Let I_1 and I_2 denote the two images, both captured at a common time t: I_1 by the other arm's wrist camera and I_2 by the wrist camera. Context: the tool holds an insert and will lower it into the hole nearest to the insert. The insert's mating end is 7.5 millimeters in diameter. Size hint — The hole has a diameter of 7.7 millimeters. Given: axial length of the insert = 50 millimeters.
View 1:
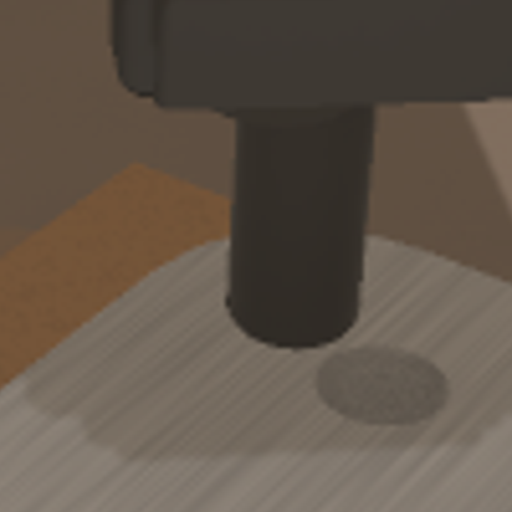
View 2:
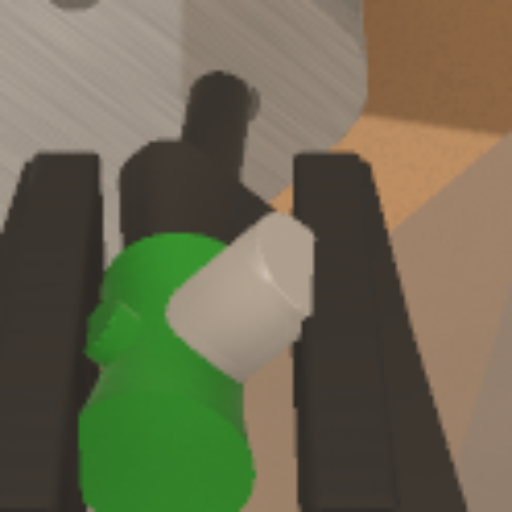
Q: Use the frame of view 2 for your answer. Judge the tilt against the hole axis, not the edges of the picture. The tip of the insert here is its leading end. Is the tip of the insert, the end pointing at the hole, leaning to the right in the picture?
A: Yes
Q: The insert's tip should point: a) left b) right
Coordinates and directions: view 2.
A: a
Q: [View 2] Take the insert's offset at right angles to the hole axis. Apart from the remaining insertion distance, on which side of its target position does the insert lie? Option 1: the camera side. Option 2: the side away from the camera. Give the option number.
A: 1
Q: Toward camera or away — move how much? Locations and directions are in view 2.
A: 5.6 mm away from the camera.
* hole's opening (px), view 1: [382, 384]
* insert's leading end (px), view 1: [292, 309]
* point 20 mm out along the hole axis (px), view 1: [406, 80]
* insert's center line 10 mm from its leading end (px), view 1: [303, 161]
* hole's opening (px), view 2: [229, 102]
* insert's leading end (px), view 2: [220, 96]
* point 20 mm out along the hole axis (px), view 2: [222, 220]
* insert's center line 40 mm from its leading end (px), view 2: [174, 372]
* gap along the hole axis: 6.0 mm
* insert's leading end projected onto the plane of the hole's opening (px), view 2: [222, 64]
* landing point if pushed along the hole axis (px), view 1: [287, 398]
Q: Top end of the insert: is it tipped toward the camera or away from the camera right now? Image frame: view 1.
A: toward
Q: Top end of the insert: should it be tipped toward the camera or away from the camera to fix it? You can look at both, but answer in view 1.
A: away
